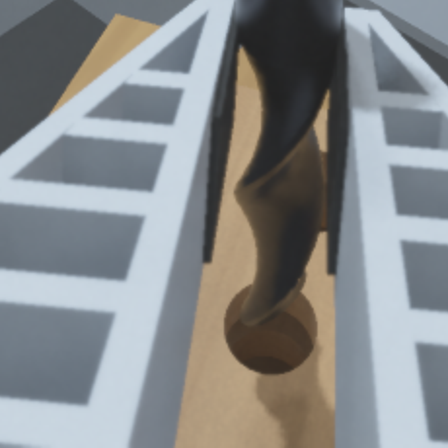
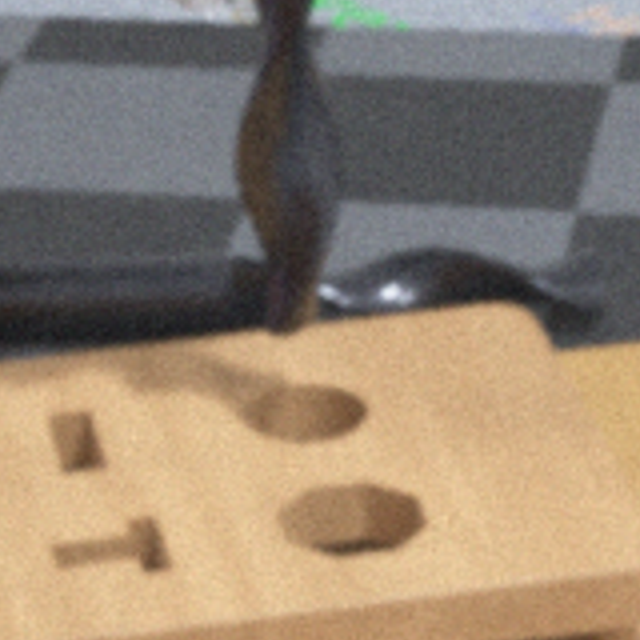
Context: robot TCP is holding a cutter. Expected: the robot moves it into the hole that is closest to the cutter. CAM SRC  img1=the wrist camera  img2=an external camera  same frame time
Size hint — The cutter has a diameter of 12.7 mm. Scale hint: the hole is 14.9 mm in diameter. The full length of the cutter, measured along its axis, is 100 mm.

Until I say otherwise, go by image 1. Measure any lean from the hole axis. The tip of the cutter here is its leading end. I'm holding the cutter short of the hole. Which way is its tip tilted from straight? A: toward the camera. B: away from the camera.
B

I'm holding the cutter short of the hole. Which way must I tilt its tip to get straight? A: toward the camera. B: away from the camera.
A

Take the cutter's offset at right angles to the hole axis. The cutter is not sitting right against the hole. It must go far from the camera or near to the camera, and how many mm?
Far from the camera, by 2.3 mm.

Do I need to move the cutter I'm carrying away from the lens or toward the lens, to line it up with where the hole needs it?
I need to move it away from the lens.

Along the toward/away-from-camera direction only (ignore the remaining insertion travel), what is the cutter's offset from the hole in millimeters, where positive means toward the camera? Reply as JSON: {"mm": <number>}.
{"mm": 2.3}
